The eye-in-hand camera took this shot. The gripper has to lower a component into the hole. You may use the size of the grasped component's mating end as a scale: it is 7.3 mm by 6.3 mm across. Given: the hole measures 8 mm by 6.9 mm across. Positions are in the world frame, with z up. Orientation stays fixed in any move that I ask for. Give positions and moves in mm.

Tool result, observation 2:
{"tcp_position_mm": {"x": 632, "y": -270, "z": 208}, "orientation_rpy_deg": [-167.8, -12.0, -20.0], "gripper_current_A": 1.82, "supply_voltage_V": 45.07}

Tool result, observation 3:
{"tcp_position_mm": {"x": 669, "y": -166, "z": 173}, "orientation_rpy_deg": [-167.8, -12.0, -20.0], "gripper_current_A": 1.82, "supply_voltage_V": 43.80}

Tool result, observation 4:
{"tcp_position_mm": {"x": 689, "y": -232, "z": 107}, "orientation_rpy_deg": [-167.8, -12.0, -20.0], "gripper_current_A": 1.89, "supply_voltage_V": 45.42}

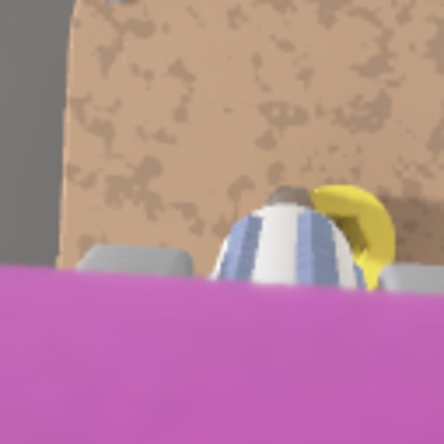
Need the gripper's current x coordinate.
689
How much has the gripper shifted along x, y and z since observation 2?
{"x": 57, "y": 38, "z": -101}
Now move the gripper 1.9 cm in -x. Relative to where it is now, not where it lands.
{"x": -19, "y": 0, "z": 0}
